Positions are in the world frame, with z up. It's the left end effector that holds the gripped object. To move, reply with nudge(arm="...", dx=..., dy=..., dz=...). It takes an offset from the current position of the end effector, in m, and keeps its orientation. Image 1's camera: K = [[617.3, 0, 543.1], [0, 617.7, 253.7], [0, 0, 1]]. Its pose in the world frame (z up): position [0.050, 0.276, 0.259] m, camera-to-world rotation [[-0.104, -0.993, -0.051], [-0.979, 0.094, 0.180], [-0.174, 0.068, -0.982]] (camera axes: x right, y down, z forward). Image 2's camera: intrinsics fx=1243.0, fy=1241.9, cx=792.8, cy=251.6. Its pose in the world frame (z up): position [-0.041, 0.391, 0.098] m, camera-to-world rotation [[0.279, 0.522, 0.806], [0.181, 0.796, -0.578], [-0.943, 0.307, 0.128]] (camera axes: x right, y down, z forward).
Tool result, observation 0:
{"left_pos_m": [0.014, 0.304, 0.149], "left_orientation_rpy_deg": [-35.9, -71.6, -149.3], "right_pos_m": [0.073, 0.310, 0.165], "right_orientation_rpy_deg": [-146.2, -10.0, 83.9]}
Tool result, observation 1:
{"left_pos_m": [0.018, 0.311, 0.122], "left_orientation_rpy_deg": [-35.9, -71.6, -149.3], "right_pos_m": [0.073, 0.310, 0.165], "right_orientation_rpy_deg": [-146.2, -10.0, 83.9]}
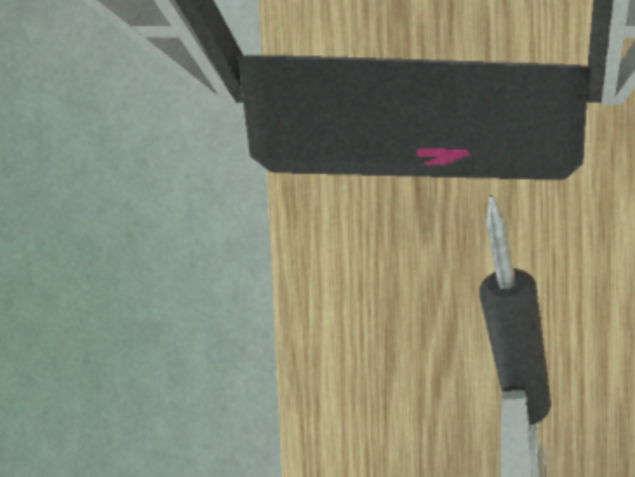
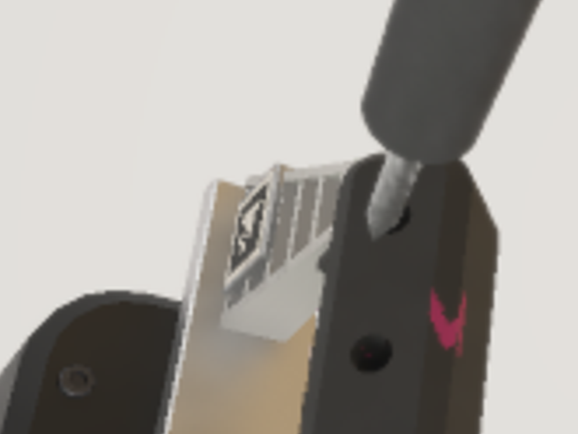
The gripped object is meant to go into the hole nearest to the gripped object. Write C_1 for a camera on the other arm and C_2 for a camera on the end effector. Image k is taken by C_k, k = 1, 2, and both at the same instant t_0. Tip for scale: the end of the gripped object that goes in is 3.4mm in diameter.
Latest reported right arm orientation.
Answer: [-146.2, -10.0, 83.9]
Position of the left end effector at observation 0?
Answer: [0.014, 0.304, 0.149]
